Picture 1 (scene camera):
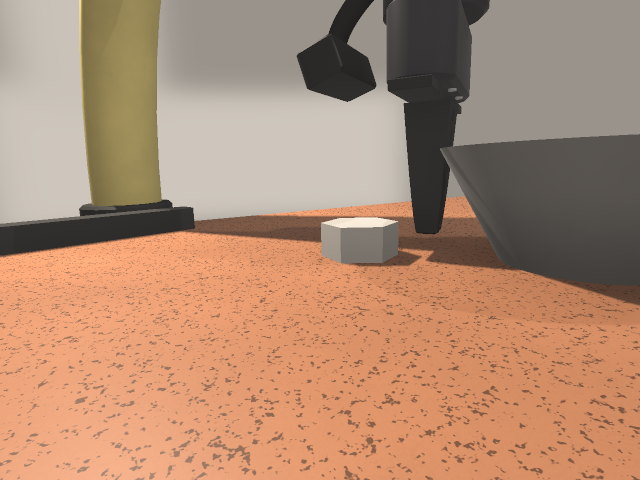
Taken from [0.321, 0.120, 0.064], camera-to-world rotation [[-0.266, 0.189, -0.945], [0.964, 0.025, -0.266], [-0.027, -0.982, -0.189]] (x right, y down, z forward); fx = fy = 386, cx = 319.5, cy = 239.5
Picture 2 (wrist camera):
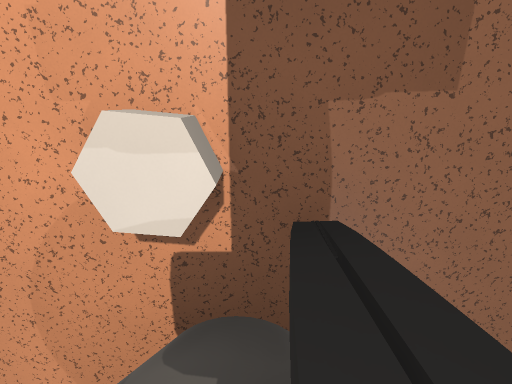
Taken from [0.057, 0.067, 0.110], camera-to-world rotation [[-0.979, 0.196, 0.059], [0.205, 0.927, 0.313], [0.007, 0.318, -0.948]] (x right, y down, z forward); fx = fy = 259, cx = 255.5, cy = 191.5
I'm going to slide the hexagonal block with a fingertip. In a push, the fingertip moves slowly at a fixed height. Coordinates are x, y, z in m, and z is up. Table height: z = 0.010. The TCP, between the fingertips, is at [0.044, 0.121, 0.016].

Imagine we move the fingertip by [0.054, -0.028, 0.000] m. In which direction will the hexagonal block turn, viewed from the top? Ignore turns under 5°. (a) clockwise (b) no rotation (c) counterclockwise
a
